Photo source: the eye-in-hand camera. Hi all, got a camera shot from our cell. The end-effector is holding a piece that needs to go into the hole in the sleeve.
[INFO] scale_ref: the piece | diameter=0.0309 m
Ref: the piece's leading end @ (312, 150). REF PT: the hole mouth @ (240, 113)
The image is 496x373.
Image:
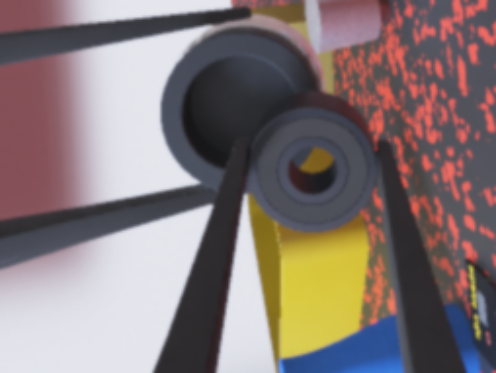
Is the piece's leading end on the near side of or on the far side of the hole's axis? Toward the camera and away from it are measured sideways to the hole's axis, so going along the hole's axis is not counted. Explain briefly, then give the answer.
Leading end at (312, 150), hole at (240, 113)
Gap along the axis ≈ 11.9 mm
Pushed straight in, it lands at (312, 136)
Its miss has a component of 8.2 px to the far side
Scale that way ≈ 3.68 px/mm
Offset = 8.2 / 3.68 = 2.2 mm
Final answer: Far side
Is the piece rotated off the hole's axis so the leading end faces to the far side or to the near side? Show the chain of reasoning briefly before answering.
Leading end at (312, 150)
10 mm back along its center line: (312, 166)
If it were straight, that would be at (312, 163)
The difference has a component of 3.8 px to the far side
At about 4.17 px/mm, that's 3.8 / 4.17 = 0.9 mm
Its rear end leans asin(0.9 / 10) = 5° that way, so its leading end points to the near side
Final answer: Near side
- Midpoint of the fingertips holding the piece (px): (312, 147)
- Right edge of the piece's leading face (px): (372, 162)
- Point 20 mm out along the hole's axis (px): (231, 134)
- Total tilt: 5°
